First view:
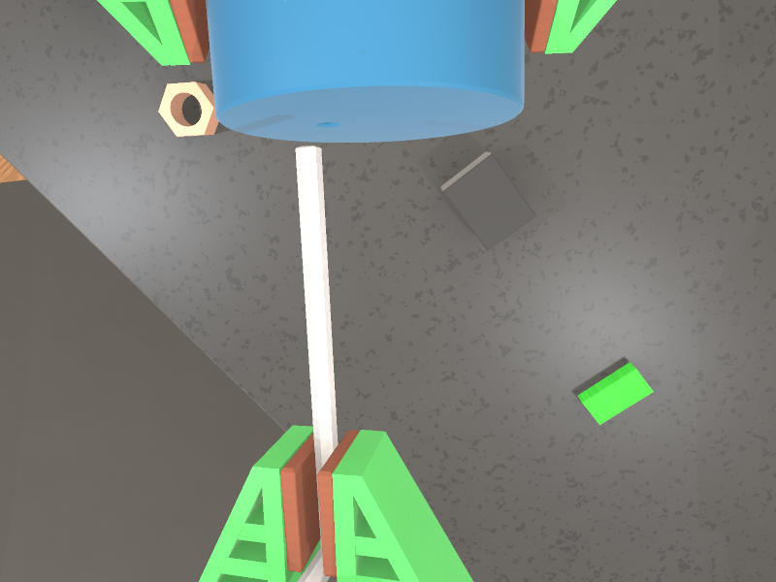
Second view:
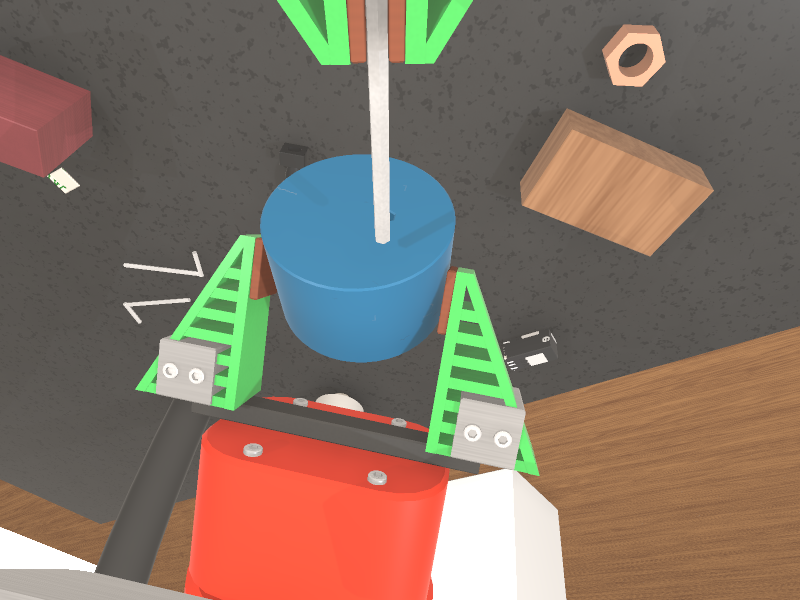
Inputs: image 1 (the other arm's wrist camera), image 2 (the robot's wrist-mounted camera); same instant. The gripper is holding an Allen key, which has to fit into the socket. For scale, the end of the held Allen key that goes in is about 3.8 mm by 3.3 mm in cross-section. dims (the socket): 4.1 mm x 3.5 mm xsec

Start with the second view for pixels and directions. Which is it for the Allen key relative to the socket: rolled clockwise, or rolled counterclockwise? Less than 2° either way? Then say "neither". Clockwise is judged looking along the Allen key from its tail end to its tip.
Counterclockwise
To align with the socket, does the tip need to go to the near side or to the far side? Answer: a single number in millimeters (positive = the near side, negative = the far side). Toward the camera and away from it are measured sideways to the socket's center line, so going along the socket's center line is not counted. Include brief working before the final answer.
The second view: tip at (382, 239), socket at (387, 215)
The first view: tip at (308, 147), socket at (328, 124)
Let g be the gap along the axis, d the offset away from the second view's camera, and s the offset to the right in the second view
s ≈ -1.3 mm
In the second view it looks -5.4 mm out along the axis: 0.73 g + 0.69 d = -5.4
In the first view it looks 3.1 mm out along the axis: 0.99 g + 0.16 d + 0.05 s = 3.1
Solving: g = 5.4 mm, d = -13.5 mm
Final answer: -13.5
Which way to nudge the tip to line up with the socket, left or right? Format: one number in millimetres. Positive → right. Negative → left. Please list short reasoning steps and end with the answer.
Tip at (382, 239), socket at (387, 215)
Gap along the axis ≈ 5.4 mm
Pushed straight in, it lands at (382, 254)
Its miss has a component of 5.0 px left
Scale that way ≈ 3.96 px/mm
Offset = 5.0 / 3.96 = 1.3 mm
Final answer: 1.3
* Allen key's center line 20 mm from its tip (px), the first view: (316, 279)
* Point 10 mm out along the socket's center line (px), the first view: (331, 183)
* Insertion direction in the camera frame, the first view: [-0.04, -0.99, -0.16]
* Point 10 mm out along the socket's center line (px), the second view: (386, 185)
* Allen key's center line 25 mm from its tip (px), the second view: (380, 150)
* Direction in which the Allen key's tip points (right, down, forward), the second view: [-0.01, 0.60, 0.80]
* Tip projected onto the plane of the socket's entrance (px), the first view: (306, 109)
